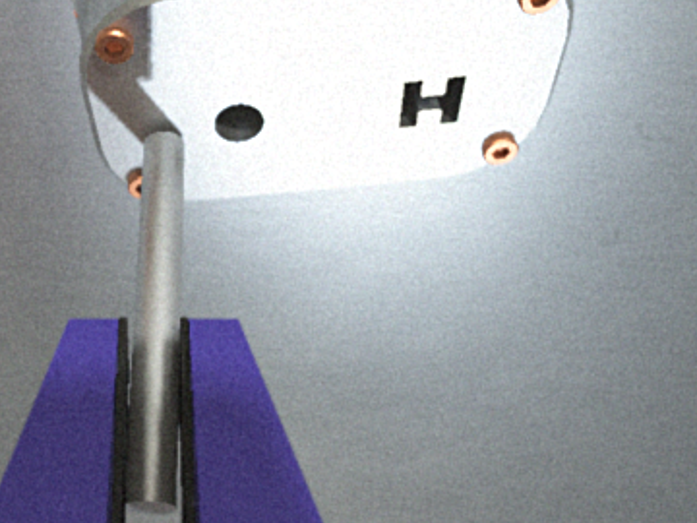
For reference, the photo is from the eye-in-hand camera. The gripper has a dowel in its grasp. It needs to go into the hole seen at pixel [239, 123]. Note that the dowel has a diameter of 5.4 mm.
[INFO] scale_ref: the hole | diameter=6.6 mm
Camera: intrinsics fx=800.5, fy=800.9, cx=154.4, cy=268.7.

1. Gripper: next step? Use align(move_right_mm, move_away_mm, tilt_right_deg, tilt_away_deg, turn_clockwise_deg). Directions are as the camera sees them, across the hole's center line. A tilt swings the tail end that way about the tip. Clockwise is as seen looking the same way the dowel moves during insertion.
align(9.9, -2.3, 3, -9, 0)
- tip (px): x=164, y=144
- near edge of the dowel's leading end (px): x=162, y=131
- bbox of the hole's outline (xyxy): [213, 103, 264, 142]
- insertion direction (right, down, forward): [0.00, -0.77, 0.64]
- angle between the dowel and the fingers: 9.4°
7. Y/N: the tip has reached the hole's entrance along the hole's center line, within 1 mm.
yes
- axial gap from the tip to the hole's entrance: 1 mm
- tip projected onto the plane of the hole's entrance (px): x=164, y=141
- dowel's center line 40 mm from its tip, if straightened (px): x=167, y=415
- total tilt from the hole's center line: 9.4°
